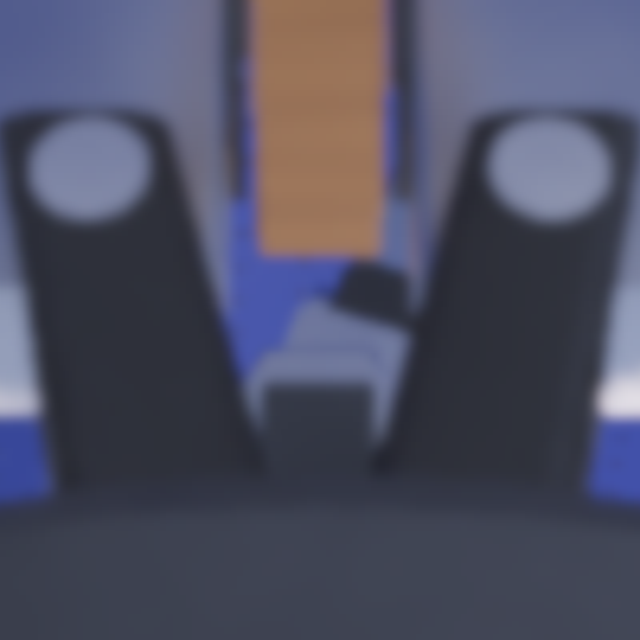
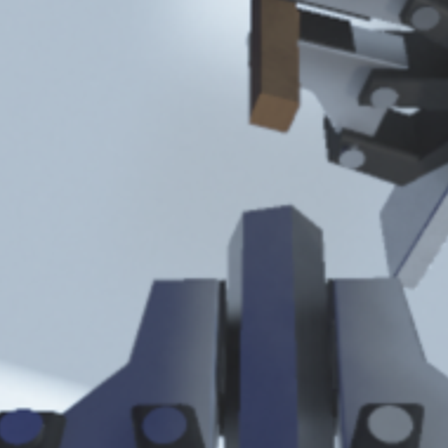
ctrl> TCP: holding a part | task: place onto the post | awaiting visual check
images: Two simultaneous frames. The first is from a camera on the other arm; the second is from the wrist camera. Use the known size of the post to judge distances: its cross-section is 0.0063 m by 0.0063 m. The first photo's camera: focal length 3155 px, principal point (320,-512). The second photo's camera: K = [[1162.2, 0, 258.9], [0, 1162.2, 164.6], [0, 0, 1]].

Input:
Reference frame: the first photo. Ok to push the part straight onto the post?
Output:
Yes. It's lined up and straight, so guide it straight on.
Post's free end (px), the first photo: (319,201)
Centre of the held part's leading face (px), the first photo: (318,434)
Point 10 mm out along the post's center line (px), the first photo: (319,300)
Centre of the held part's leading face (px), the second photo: (275,235)
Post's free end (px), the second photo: (274,113)
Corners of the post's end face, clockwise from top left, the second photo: (260,92), (301,103), (287,134), (247,124)
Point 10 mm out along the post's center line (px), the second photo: (274,159)
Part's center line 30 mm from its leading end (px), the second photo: (278,425)
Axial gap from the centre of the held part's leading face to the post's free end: 25 mm
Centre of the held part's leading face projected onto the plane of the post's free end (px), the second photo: (274,113)
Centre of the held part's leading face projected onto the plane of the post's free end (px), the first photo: (318,201)
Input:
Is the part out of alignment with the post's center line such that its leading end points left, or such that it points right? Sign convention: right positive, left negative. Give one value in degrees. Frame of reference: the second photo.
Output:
-0.3
